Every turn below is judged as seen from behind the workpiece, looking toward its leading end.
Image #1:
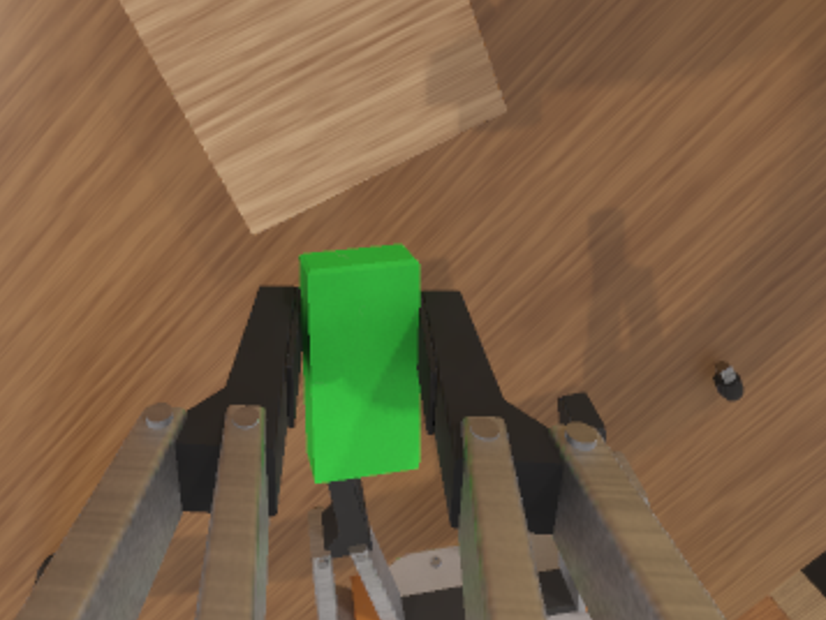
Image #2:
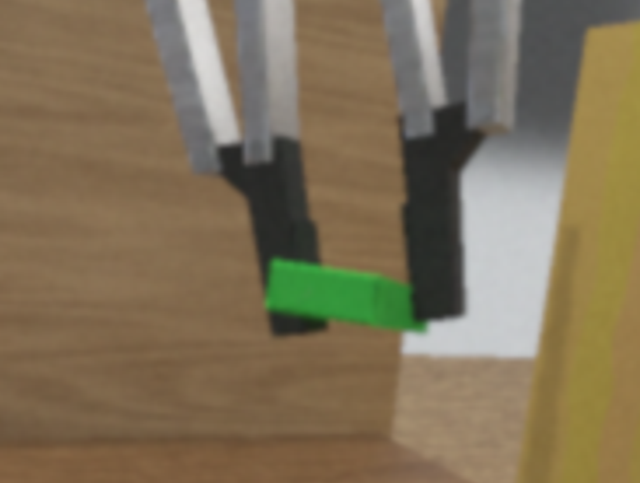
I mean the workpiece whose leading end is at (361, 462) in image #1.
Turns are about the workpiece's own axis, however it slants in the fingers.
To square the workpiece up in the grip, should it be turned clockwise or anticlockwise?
clockwise
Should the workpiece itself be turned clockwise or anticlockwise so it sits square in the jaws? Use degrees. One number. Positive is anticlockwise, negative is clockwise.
-14
